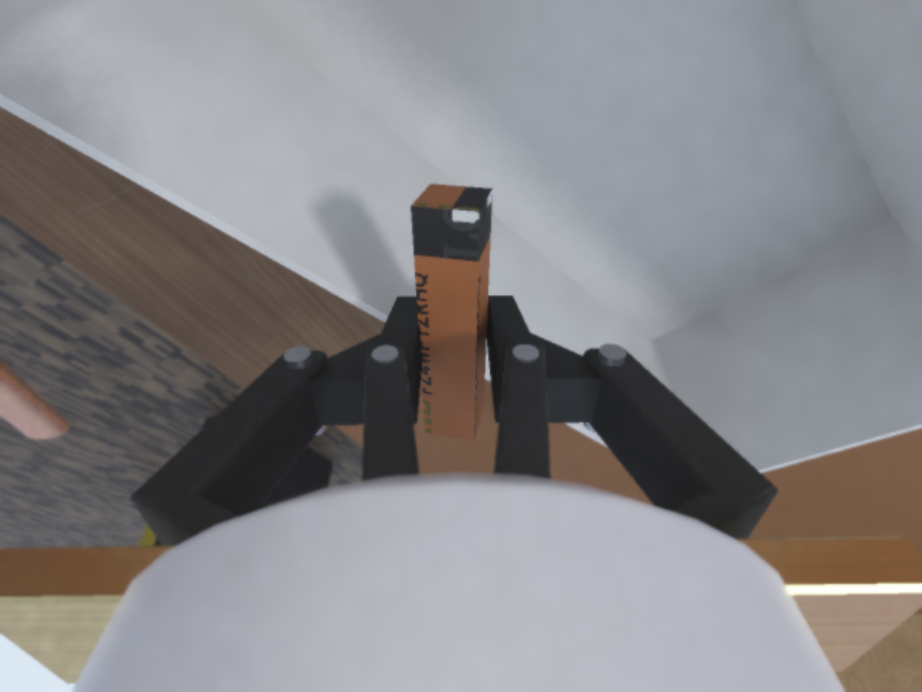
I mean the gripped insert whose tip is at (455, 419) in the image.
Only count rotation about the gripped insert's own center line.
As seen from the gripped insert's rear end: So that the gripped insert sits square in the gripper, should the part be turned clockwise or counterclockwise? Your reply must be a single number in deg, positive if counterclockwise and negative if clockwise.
+14
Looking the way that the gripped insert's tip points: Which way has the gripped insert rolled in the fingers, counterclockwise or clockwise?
Clockwise
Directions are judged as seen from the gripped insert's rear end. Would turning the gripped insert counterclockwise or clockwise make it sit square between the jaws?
Counterclockwise
